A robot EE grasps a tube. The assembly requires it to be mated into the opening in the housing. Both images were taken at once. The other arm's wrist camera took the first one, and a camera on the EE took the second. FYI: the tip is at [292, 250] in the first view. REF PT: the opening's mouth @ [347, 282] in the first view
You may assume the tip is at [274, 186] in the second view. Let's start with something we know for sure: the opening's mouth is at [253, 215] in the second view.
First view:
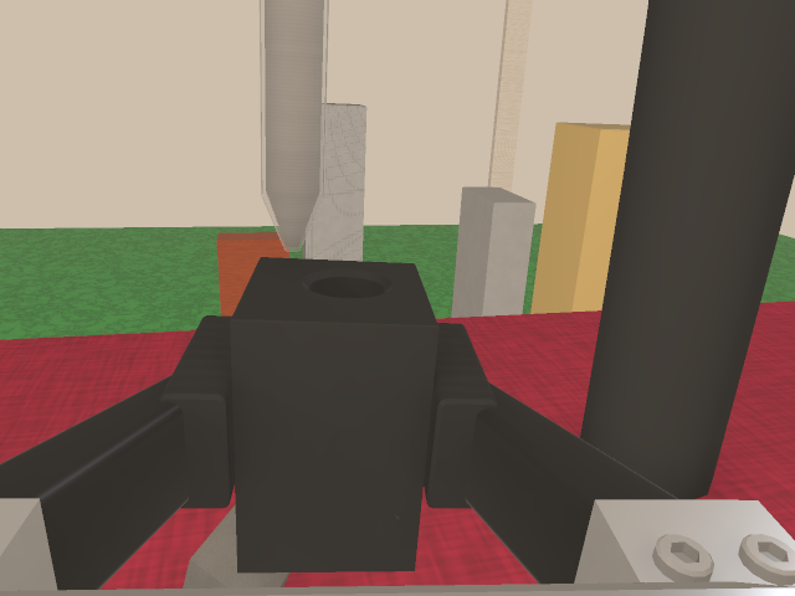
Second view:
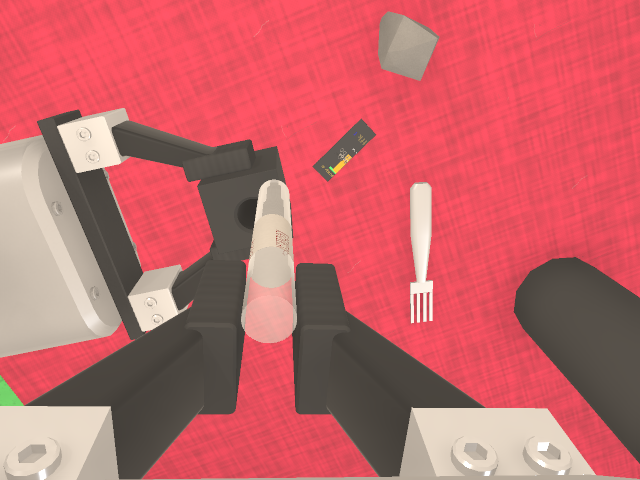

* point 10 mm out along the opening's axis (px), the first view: [350, 219]
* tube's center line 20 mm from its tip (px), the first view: [293, 127]
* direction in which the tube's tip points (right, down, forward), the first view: [-0.07, 0.94, 0.34]
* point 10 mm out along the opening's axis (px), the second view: [252, 225]
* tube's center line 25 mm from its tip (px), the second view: [273, 209]
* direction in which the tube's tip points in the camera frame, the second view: [-0.08, -0.38, 0.92]
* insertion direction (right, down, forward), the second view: [-0.08, -0.38, 0.92]
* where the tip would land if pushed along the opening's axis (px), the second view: [274, 185]
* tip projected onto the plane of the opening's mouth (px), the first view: [292, 261]
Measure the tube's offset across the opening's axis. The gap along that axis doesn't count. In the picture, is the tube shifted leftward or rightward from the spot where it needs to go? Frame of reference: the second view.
It's shifted rightward.
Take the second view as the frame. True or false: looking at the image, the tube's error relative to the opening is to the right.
True
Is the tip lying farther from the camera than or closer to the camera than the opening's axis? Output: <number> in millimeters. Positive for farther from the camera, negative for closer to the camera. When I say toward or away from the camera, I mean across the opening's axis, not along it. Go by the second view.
-12.1
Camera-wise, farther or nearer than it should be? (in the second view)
Nearer
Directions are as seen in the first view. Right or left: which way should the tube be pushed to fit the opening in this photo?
It should be pushed to the right.
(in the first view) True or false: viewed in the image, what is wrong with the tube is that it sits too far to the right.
False
